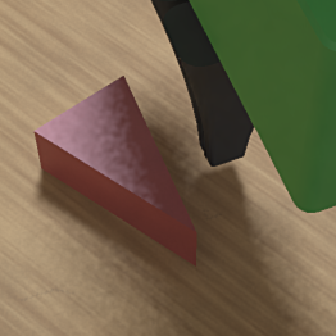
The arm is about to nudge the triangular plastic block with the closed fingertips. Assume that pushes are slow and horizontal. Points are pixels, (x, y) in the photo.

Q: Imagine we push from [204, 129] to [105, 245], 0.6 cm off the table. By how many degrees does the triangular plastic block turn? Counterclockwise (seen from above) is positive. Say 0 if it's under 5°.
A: -46
